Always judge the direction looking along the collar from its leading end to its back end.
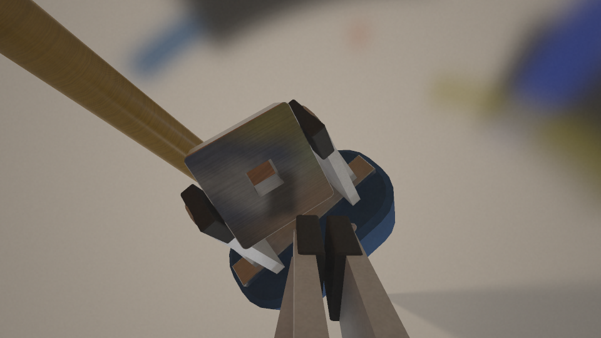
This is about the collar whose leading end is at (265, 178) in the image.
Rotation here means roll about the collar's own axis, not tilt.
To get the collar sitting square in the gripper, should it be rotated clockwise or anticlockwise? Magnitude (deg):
anticlockwise, 10°
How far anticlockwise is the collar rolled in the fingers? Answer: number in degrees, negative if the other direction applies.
-10
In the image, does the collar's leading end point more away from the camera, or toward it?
toward
